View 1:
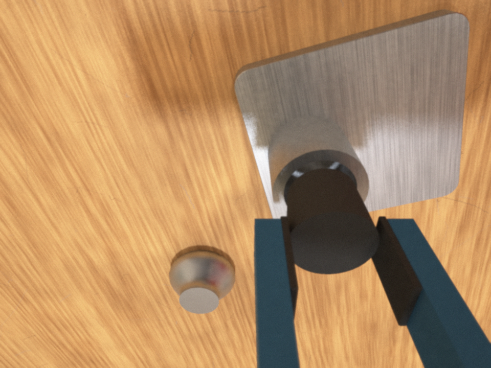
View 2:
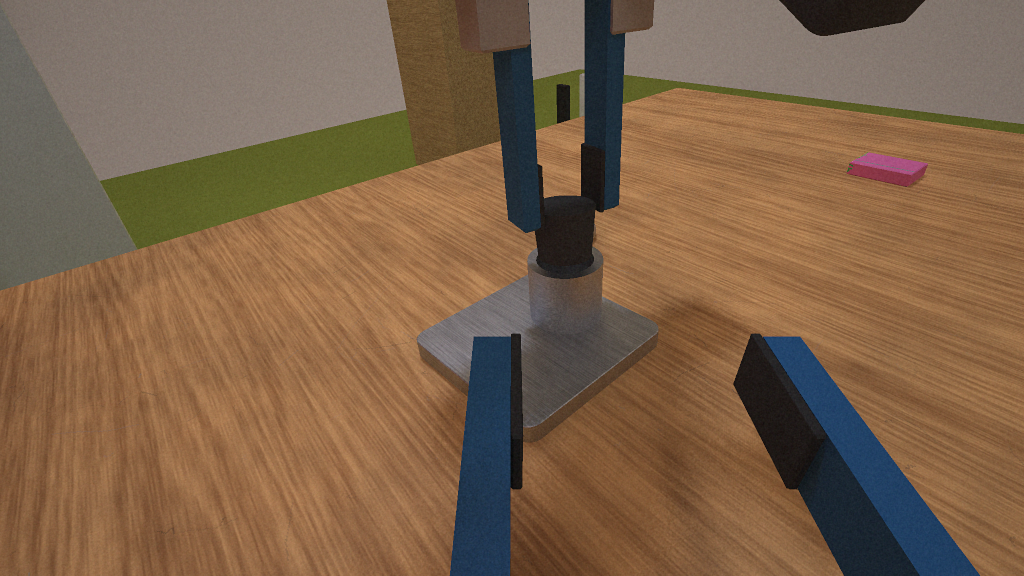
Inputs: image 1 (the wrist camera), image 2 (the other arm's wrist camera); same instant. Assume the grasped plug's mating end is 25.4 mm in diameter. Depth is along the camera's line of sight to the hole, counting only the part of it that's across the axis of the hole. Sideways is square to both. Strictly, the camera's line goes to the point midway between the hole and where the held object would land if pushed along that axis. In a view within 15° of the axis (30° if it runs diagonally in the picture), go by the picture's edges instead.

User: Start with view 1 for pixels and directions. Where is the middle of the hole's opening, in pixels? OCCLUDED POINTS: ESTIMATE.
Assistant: x=320, y=192
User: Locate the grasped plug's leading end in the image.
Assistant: x=321, y=196
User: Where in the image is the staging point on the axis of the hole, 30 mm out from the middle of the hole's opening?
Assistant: x=339, y=253
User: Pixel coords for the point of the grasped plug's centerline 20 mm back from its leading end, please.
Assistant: x=330, y=238
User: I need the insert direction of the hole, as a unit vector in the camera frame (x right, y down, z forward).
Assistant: [0.00, -0.54, 0.84]
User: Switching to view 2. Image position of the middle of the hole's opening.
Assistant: x=564, y=258
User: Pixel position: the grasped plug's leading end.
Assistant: x=564, y=254
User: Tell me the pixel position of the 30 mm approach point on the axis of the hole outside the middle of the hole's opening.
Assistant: x=564, y=195
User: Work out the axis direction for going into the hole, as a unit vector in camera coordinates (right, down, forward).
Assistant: [0.07, 0.84, 0.55]
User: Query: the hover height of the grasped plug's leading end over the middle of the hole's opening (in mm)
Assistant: 2.1 mm
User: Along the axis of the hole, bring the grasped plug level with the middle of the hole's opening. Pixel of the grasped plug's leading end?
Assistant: x=564, y=258
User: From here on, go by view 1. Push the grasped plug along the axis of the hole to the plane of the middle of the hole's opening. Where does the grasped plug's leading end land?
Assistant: x=320, y=192
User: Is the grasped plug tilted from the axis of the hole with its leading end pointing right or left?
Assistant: Right
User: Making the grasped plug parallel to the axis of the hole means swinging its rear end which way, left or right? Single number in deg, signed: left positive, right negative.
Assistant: -4
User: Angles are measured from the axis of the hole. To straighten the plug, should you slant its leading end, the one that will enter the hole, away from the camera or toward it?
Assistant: away
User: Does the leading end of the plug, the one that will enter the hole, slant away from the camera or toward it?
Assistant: toward
